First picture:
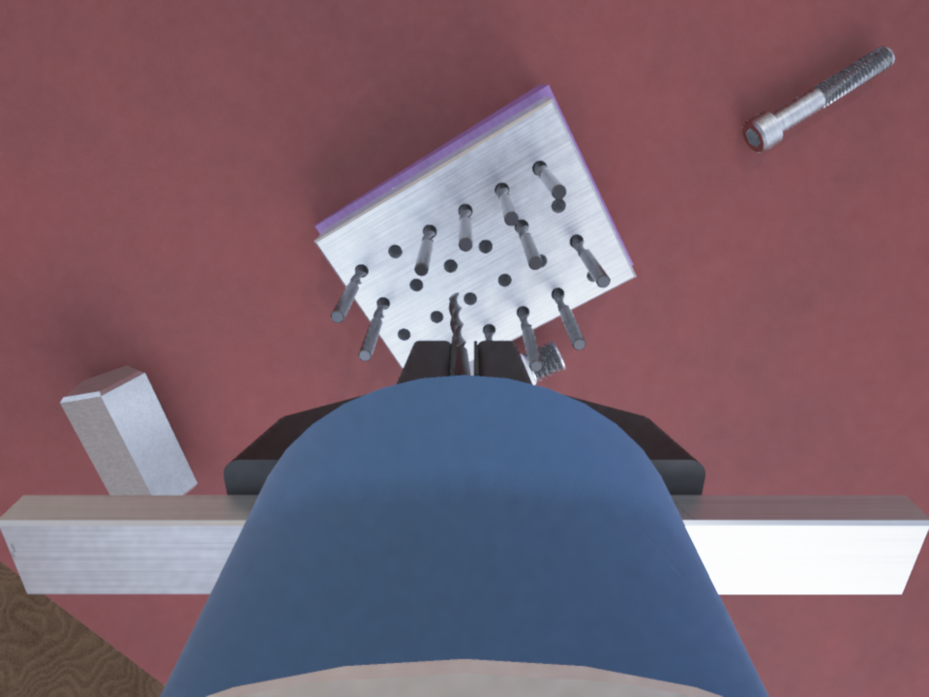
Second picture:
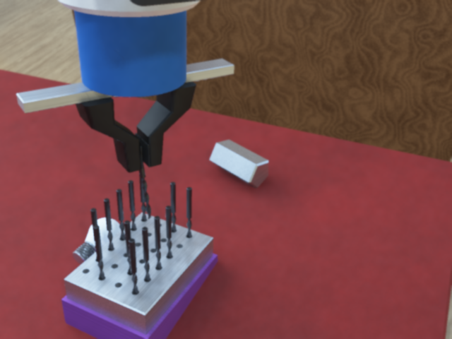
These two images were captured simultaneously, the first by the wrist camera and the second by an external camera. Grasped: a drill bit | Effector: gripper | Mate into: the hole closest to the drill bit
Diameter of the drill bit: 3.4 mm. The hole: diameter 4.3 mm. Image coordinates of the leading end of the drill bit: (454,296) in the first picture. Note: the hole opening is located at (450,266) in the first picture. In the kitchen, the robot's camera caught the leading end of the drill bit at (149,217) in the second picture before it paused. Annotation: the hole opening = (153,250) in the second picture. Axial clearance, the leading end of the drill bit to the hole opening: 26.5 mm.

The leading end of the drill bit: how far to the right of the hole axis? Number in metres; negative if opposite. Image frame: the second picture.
-0.0015

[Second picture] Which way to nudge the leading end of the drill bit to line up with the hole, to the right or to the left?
right

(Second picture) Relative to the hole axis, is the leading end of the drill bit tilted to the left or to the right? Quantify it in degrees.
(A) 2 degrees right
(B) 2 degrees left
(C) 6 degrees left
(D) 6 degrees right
D

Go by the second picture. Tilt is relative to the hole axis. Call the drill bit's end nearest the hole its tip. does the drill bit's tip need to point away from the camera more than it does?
yes

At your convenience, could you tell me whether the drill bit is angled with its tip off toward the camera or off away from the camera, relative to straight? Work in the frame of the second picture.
Toward

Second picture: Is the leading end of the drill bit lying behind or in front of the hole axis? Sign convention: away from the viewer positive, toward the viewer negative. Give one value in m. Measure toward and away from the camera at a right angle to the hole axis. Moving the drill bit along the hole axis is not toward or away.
-0.0002
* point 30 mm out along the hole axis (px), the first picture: (448,299)
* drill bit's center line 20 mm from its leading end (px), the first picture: (458,333)
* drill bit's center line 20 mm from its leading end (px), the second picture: (144,189)
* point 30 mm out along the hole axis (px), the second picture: (151,212)
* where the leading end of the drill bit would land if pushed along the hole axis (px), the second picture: (151,250)
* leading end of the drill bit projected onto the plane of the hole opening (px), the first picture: (455,267)
